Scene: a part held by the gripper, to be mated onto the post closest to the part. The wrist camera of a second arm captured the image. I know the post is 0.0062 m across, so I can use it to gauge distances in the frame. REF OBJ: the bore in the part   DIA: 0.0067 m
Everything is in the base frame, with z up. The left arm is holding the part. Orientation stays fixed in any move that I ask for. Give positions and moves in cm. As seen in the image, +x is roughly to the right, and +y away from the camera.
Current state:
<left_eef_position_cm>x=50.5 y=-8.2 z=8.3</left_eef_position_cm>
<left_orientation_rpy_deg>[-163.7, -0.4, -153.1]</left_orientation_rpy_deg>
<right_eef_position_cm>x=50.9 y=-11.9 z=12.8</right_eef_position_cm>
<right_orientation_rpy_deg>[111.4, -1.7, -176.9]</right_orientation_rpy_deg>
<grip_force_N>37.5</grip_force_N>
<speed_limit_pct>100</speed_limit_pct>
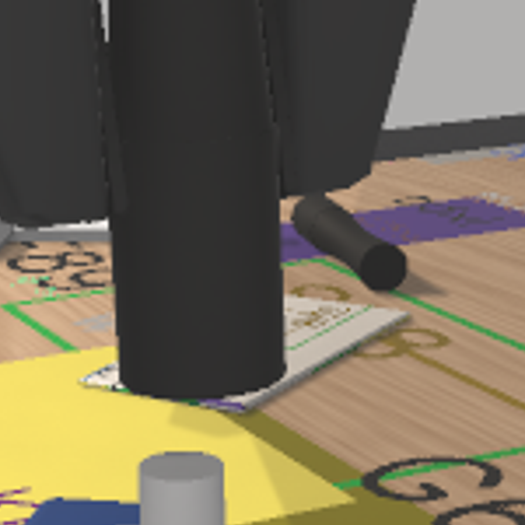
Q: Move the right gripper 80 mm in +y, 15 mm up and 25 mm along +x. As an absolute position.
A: x=53.4 y=-3.9 z=14.3
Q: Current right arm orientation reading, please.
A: [111.4, -1.7, -176.9]
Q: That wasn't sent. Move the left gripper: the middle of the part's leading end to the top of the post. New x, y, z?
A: x=50.3 y=-8.4 z=7.7
